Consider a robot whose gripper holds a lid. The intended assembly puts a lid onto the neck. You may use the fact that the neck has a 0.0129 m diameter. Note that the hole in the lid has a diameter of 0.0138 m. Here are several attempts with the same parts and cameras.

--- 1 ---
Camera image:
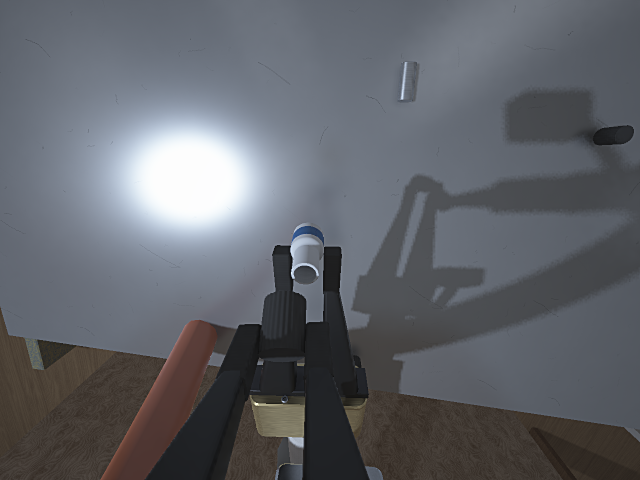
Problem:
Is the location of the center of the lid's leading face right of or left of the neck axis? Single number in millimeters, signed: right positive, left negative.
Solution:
-7
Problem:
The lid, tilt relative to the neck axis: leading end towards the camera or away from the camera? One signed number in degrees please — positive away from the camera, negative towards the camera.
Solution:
-17
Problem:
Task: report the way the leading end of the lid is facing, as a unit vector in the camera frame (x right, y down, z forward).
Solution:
[-0.03, -0.76, 0.65]

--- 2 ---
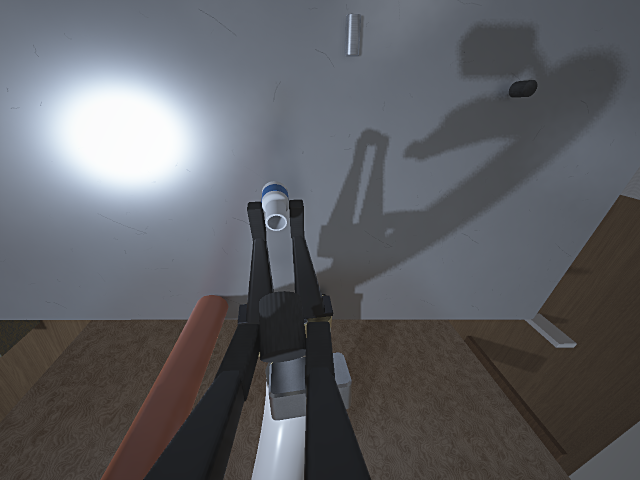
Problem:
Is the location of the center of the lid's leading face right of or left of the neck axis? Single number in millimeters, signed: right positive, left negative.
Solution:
0
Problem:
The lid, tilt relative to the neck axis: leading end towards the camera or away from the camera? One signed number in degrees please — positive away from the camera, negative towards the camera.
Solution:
-10
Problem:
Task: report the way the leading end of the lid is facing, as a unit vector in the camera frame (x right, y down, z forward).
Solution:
[-0.16, -0.78, 0.60]

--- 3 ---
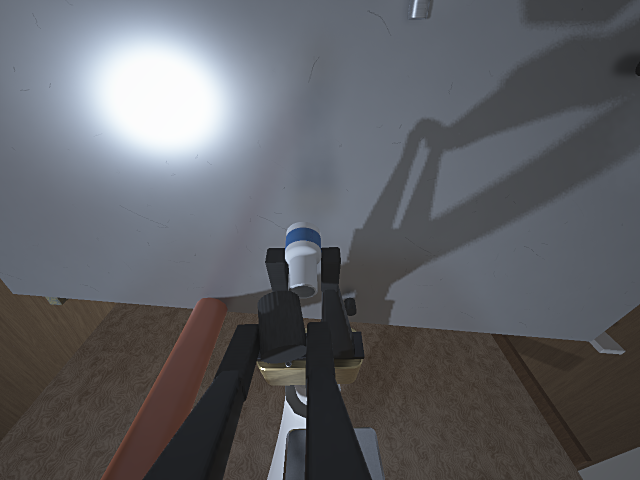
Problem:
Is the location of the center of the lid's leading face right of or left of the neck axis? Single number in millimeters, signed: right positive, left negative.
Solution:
-10
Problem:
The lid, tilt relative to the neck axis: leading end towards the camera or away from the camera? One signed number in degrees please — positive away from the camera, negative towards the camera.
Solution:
3
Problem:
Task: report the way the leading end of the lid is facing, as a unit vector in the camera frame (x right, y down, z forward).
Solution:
[-0.21, -0.73, 0.65]

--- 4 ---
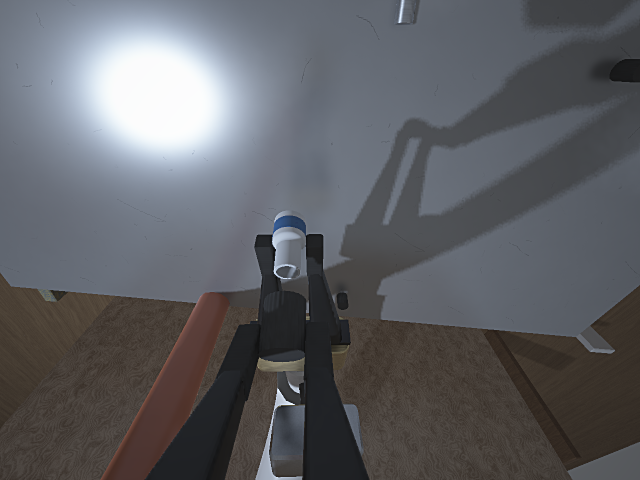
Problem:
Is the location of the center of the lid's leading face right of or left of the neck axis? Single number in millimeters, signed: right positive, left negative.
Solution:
0
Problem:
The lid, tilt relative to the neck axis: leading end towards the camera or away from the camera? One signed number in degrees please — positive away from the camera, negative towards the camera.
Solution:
0
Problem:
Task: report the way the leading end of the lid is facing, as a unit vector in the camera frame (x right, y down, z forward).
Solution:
[-0.03, -0.76, 0.65]

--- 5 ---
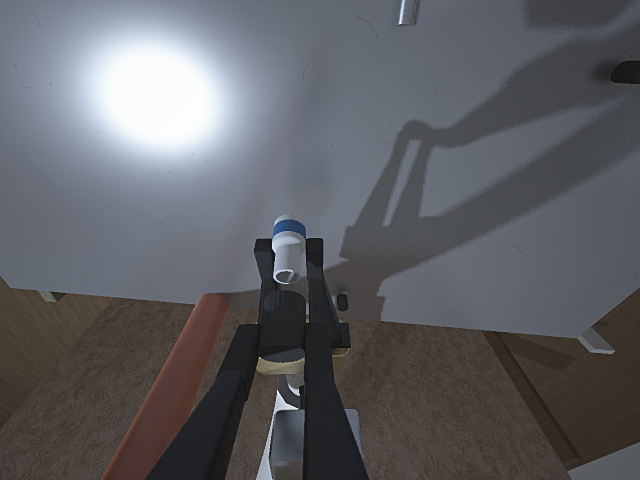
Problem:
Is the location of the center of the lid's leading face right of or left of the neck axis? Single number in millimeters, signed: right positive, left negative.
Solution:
0
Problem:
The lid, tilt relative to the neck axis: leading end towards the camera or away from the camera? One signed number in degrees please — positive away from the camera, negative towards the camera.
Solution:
4
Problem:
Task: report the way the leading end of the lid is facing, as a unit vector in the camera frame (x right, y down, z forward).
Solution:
[-0.04, -0.72, 0.70]

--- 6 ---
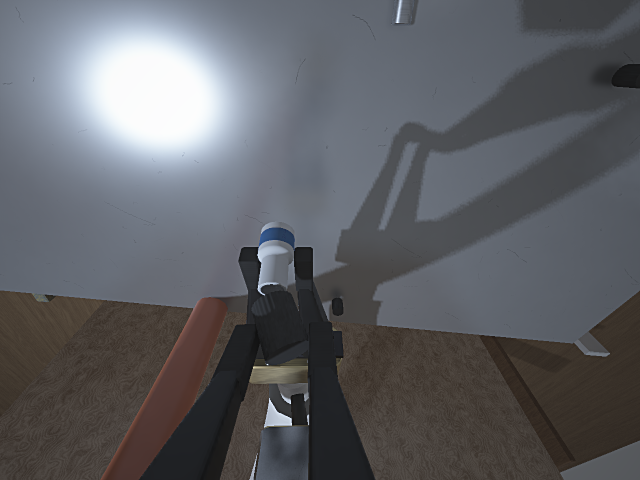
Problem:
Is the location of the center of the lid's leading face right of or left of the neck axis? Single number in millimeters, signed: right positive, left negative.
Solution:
1
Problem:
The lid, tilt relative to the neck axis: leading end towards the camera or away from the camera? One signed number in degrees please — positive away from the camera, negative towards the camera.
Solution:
5
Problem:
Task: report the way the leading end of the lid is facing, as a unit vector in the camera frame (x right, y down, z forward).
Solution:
[-0.39, -0.69, 0.61]

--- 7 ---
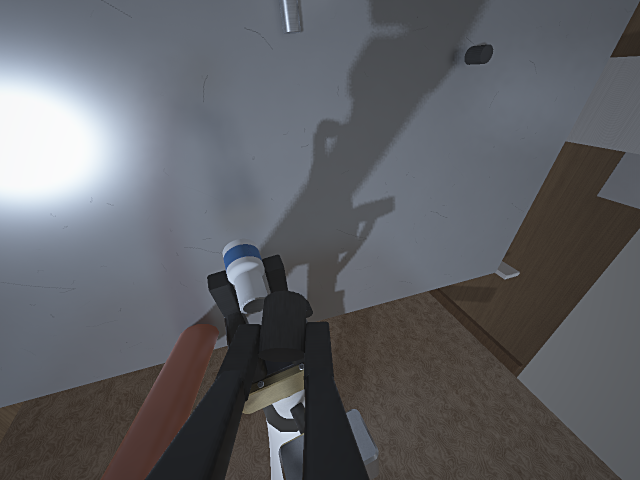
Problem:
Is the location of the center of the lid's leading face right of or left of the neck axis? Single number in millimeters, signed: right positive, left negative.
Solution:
13
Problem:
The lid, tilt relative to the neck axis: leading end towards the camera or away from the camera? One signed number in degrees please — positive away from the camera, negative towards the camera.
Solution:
-1
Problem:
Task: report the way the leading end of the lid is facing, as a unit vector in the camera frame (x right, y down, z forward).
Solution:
[-0.03, -0.76, 0.65]
